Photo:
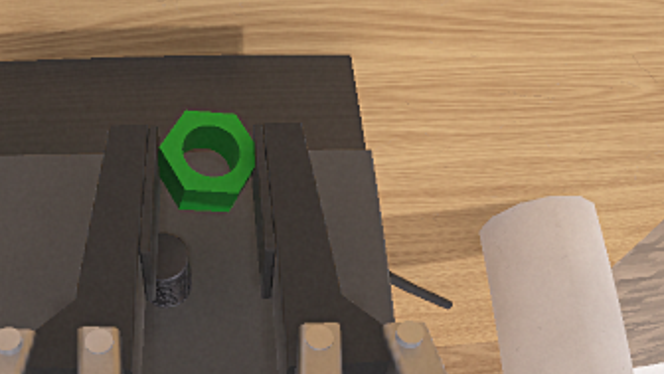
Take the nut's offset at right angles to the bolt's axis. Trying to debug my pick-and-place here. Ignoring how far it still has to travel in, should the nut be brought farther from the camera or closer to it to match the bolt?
Closer
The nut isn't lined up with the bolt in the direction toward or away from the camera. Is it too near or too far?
Too far
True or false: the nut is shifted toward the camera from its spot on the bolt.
False
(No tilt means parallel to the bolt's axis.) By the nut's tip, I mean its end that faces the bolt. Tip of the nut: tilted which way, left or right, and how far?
10° to the left
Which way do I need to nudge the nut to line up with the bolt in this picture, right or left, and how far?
Left, 11 mm
